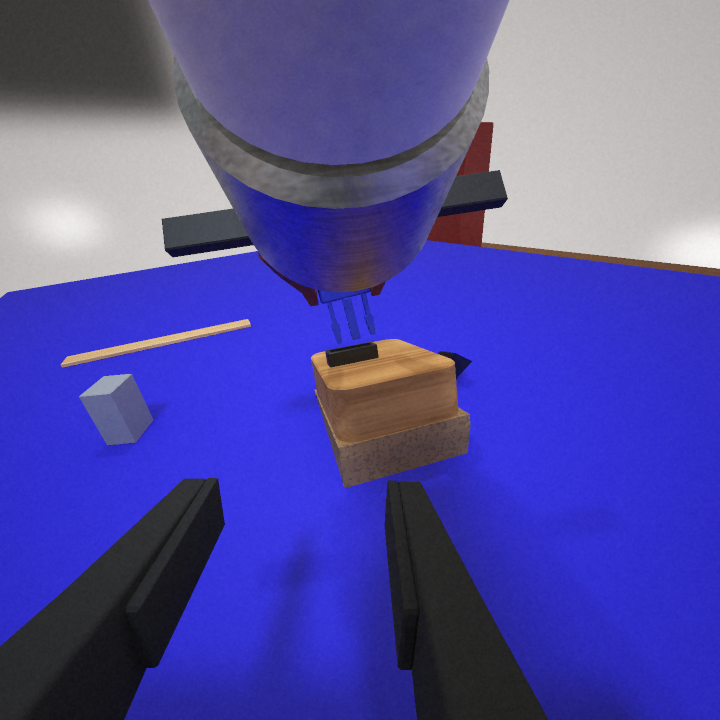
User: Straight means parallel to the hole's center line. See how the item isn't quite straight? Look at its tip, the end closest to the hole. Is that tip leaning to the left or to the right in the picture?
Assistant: Right
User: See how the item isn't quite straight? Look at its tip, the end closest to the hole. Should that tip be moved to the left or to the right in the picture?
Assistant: Left
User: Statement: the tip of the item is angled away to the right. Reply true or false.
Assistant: true
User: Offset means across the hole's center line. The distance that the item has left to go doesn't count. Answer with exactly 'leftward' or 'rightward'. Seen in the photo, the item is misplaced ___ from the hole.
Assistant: rightward
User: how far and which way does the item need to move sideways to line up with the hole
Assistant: 4.1 mm left
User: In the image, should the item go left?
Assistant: Yes
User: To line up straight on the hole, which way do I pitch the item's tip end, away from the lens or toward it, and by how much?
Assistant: Toward the lens, 2.2°
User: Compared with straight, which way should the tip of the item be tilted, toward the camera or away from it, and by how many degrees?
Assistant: Toward the camera, 2.2°
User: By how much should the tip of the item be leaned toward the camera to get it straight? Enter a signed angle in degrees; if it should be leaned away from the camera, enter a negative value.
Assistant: 2.2°
